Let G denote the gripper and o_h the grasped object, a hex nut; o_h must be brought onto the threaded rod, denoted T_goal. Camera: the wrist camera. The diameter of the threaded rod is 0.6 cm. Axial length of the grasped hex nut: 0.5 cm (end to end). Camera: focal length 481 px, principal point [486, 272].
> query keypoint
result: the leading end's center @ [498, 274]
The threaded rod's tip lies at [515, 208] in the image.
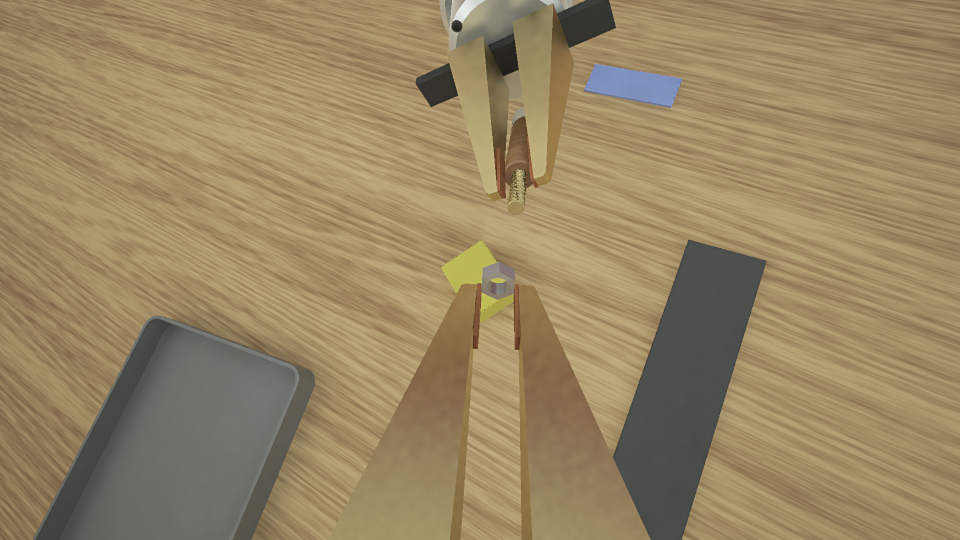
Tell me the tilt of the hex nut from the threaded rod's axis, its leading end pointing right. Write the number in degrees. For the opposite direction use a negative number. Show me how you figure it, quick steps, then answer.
Leading end at [498, 274]
10 mm back along its center line: [497, 298]
If it were straight, that would be at [495, 297]
The difference has a component of 2.8 px right
At about 3.51 px/mm, that's 2.8 / 3.51 = 0.8 mm
Its back end leans asin(0.8 / 10) = 5° that way, so its leading end points left
Answer: -5

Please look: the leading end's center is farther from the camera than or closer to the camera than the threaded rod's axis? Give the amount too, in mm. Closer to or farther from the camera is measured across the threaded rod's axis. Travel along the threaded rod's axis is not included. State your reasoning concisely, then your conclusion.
Leading end at [498, 274], threaded rod at [515, 208]
Gap along the axis ≈ 27.9 mm
Pushed straight on, it lands at [506, 222]
Its miss has a component of 15.5 px farther from the camera
Scale that way ≈ 2.46 px/mm
Offset = 15.5 / 2.46 = 6.3 mm
Answer: Farther, 6.3 mm

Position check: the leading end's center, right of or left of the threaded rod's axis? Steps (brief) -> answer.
Leading end at [498, 274], threaded rod at [515, 208]
Gap along the axis ≈ 27.9 mm
Pushed straight on, it lands at [506, 222]
Its miss has a component of 7.6 px left
Scale that way ≈ 2.94 px/mm
Offset = 7.6 / 2.94 = 2.6 mm
Answer: Left

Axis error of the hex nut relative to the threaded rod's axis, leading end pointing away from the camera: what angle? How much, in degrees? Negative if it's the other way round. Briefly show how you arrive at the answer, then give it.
Leading end at [498, 274]
10 mm back along its center line: [497, 298]
If it were straight, that would be at [495, 297]
The difference has a component of 0.3 px farther from the camera
At about 2.54 px/mm, that's 0.3 / 2.54 = 0.1 mm
Its back end leans asin(0.1 / 10) = 1° that way, so its leading end points closer to the camera
Answer: -1
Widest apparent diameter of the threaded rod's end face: 17 px
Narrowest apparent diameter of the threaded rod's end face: 15 px
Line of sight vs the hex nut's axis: 42 degrees
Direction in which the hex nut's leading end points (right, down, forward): [0.04, -0.66, 0.75]
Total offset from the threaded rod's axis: 6.8 mm
